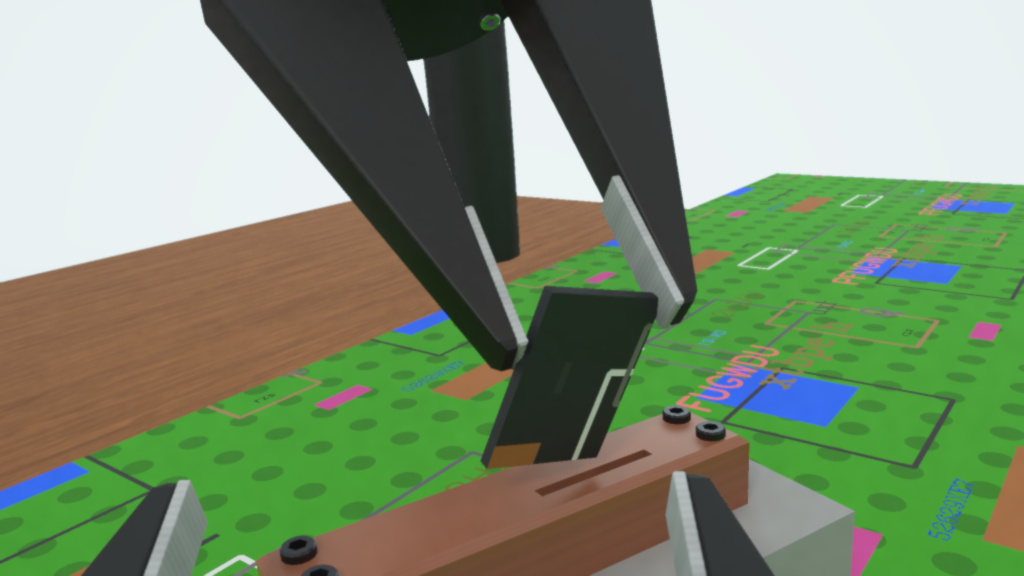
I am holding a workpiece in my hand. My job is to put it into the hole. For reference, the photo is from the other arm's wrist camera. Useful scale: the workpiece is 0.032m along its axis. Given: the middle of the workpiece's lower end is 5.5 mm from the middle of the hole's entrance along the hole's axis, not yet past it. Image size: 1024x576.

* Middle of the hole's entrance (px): (595, 471)
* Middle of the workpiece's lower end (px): (540, 460)
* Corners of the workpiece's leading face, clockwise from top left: (479, 462), (589, 451), (596, 458), (486, 470)
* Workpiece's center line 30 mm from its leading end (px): (602, 303)
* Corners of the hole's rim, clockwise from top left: (534, 490), (643, 449), (652, 454), (542, 496)
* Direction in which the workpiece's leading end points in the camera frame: [-0.31, 0.89, 0.34]
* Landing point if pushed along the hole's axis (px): (542, 489)
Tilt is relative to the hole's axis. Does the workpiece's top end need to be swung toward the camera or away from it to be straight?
The top end needs to be swung away from the camera.
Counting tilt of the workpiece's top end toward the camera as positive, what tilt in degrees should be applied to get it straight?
-3.6°
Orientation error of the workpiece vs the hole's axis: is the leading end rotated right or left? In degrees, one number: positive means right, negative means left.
-21.5
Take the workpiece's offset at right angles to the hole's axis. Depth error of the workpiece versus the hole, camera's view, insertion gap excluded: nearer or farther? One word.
nearer
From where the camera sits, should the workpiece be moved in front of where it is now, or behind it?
behind
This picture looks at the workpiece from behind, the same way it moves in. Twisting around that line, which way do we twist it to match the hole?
Clockwise.
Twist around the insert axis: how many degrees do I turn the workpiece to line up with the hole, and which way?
2.2°, clockwise
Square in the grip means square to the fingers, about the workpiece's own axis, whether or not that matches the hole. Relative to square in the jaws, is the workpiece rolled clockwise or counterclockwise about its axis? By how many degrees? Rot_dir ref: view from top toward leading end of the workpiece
Counterclockwise, 11.3°
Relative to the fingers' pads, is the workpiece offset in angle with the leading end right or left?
Left
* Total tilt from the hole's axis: 21.7°
